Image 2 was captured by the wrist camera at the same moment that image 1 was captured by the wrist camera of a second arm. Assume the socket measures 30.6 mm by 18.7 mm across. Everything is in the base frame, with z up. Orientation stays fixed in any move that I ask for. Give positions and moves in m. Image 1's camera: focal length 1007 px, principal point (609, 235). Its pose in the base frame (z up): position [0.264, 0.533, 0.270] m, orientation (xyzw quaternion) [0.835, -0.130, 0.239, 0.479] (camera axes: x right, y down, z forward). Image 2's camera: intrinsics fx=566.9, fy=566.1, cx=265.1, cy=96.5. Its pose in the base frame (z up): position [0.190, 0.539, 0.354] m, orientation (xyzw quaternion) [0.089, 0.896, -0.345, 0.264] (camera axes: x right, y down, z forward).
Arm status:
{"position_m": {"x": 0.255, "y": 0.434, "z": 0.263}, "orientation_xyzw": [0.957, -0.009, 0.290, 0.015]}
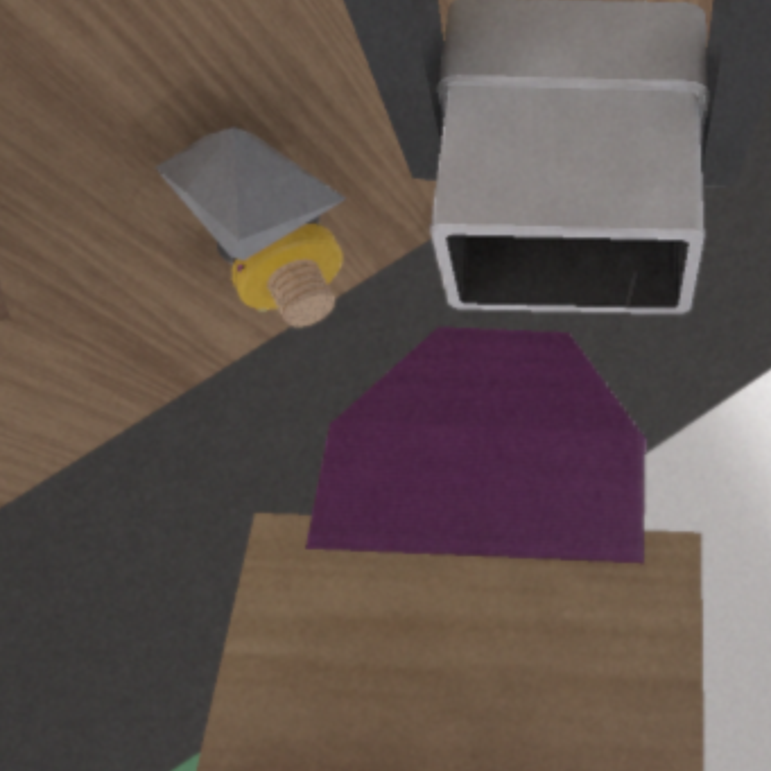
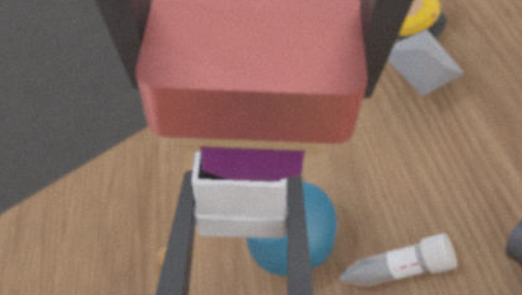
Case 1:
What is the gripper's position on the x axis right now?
0.255
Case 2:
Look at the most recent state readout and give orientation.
[0.957, -0.009, 0.290, 0.015]
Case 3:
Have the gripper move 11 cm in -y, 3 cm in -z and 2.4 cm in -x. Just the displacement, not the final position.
{"x": -0.024, "y": -0.110, "z": -0.030}
